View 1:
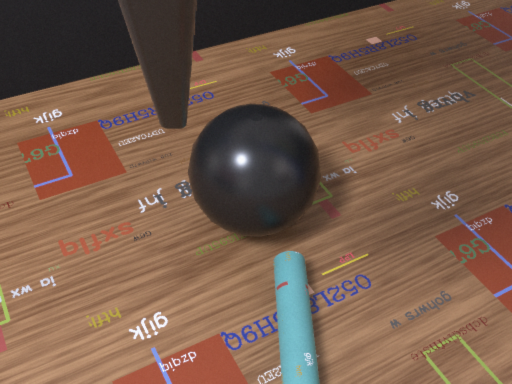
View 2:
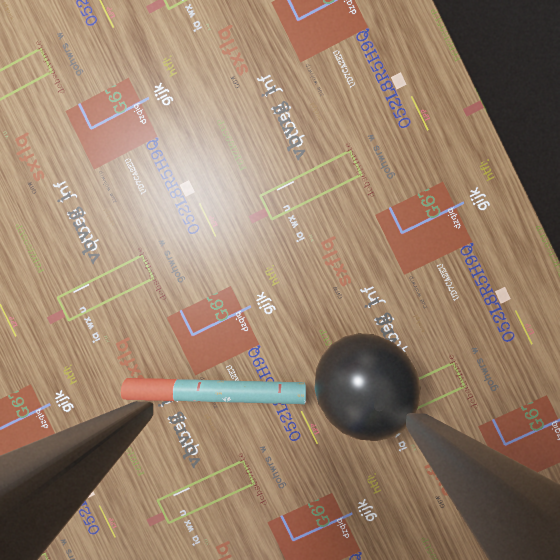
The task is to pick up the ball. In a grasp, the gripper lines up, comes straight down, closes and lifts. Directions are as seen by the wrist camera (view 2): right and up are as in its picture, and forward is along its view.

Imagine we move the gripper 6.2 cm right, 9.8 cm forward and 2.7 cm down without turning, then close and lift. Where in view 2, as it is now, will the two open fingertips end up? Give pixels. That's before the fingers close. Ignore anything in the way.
(307, 389) and (441, 395)

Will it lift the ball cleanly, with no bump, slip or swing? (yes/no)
yes
